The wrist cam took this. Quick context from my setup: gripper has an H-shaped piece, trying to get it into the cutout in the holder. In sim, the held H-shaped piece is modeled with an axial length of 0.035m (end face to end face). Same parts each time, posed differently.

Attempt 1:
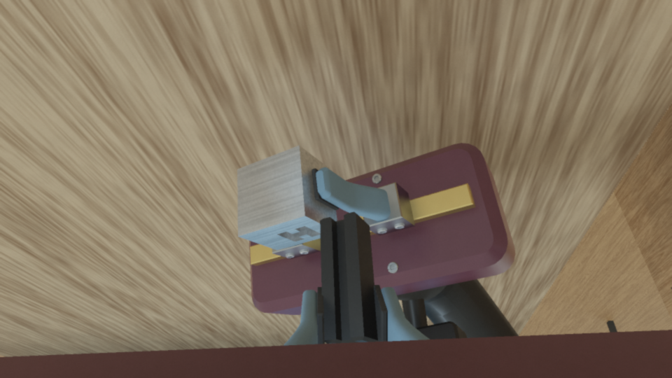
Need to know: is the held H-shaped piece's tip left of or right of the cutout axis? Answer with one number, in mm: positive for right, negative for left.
15.3
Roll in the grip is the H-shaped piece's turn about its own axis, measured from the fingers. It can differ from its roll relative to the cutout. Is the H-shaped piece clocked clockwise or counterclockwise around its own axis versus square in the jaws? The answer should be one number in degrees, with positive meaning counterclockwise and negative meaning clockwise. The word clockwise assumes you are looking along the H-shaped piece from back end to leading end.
25
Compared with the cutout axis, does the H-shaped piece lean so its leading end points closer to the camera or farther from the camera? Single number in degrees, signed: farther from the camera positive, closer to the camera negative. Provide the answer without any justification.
2
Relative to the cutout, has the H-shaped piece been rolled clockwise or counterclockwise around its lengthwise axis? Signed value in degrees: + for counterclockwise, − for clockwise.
-4
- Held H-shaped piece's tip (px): (345, 220)
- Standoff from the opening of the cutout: 6.4 mm

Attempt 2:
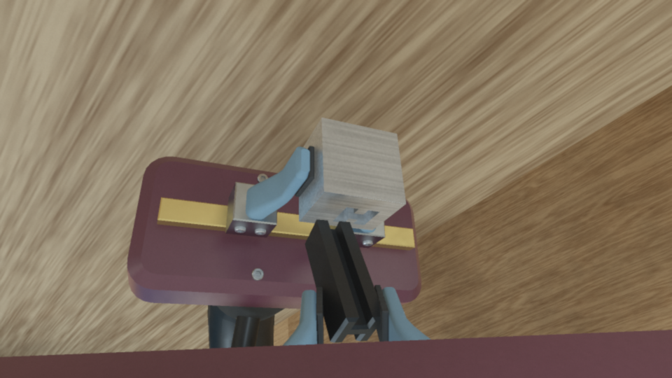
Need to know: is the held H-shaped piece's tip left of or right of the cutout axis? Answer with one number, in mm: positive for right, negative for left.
-9.7
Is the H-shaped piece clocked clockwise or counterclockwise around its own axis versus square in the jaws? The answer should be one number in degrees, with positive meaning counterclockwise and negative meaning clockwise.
-22
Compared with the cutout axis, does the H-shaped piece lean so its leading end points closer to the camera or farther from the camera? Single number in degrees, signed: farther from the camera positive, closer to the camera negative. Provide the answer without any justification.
18
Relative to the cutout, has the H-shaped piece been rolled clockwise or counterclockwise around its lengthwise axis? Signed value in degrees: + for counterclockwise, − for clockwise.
-2
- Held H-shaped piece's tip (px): (326, 231)
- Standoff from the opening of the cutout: 6.4 mm

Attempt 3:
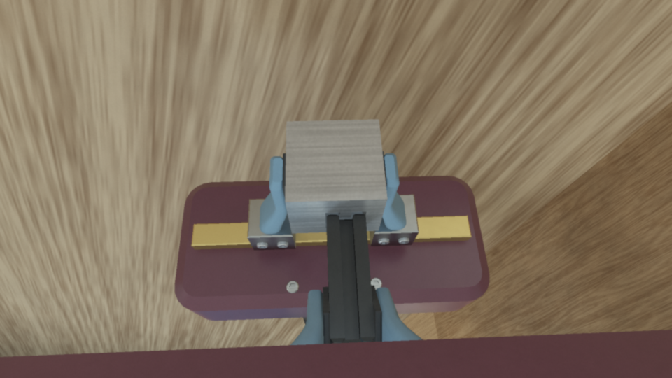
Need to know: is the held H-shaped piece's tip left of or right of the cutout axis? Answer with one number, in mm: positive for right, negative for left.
0.0
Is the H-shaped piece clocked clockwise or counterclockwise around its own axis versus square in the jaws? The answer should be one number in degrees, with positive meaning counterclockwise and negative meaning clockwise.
0
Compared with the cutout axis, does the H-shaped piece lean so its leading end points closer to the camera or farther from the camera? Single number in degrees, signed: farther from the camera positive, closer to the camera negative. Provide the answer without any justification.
0
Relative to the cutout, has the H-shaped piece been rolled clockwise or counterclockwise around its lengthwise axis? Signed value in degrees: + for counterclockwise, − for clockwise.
0
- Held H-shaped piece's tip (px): (345, 220)
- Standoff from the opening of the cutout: 0.2 mm

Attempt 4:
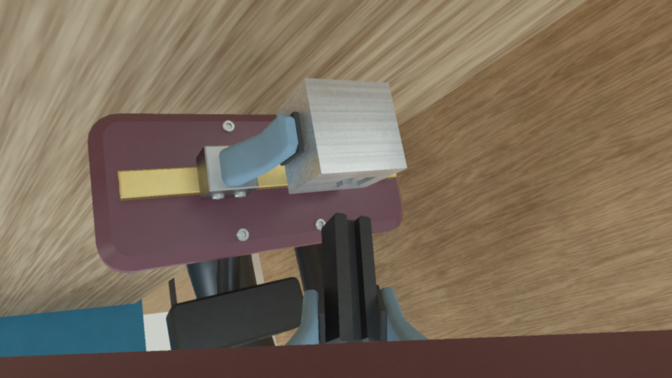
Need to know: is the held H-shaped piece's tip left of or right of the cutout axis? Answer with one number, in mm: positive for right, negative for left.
-3.8
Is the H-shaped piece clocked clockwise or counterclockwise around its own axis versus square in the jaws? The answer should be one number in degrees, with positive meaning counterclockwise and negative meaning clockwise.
-21
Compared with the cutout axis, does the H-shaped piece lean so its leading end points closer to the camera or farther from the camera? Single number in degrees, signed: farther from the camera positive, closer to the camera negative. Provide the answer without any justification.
18
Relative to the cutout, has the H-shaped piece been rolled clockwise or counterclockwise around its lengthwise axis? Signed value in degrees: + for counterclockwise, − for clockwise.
4
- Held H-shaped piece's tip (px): (345, 220)
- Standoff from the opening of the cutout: 11.1 mm

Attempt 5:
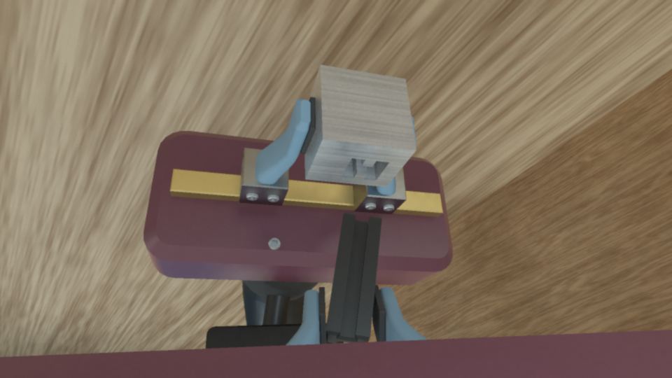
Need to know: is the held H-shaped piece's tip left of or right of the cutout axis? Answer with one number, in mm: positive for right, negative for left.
-2.1
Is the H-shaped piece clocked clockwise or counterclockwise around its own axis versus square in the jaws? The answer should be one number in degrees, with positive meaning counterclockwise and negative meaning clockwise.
0
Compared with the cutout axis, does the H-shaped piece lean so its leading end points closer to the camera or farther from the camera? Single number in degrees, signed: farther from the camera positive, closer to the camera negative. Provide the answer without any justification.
5
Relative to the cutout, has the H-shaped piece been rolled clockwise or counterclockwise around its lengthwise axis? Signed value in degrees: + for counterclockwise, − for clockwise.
15
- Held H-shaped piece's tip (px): (361, 222)
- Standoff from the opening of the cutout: 15.2 mm

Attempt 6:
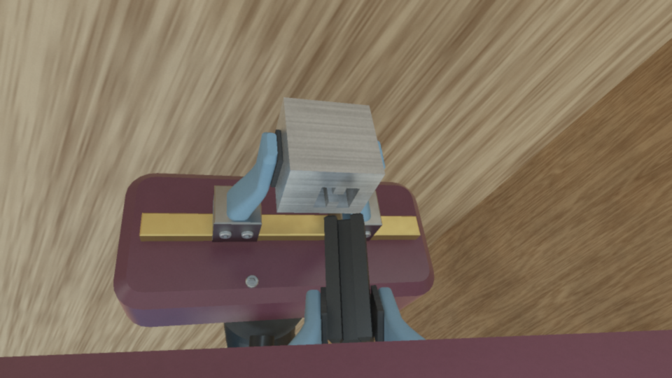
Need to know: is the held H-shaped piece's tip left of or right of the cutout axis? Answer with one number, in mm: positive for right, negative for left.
1.7
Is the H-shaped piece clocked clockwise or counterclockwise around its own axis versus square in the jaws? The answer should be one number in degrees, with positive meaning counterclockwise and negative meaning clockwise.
8
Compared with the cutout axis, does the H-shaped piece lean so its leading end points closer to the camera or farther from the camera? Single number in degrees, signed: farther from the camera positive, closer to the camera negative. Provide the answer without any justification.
-4
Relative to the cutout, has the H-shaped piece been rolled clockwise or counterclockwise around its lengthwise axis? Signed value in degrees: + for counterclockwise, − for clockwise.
23
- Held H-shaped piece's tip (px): (345, 220)
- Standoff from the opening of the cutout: 7.5 mm

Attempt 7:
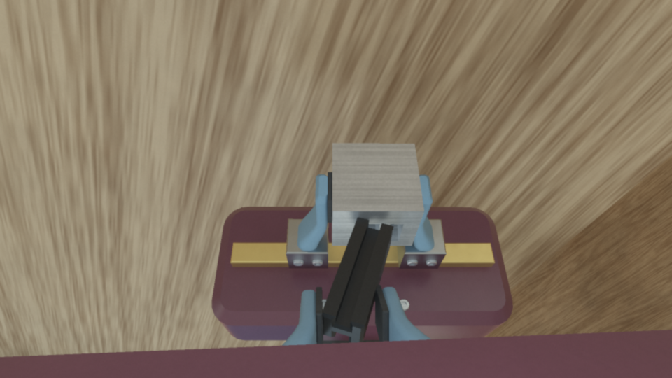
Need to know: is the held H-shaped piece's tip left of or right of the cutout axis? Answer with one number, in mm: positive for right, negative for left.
-2.7
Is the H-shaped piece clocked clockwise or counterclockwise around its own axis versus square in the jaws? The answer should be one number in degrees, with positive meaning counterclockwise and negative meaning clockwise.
-1
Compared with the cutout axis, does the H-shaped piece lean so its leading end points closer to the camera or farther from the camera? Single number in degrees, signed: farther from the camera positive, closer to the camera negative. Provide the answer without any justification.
13
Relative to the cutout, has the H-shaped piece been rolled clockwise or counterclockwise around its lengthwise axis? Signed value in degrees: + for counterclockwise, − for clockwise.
1
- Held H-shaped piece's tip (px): (374, 231)
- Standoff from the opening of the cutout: 2.5 mm

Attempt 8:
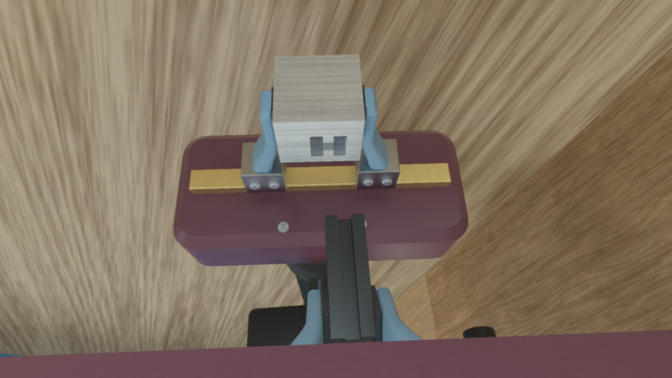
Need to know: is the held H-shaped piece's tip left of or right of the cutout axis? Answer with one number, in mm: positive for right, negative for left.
3.8
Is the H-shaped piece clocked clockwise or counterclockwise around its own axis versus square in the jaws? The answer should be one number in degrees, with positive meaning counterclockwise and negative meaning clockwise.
0
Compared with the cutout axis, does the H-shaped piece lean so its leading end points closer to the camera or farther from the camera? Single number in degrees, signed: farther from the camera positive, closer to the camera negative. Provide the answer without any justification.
0
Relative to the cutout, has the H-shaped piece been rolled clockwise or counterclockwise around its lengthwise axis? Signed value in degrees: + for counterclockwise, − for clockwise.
0
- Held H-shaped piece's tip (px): (343, 220)
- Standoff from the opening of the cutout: 26.6 mm
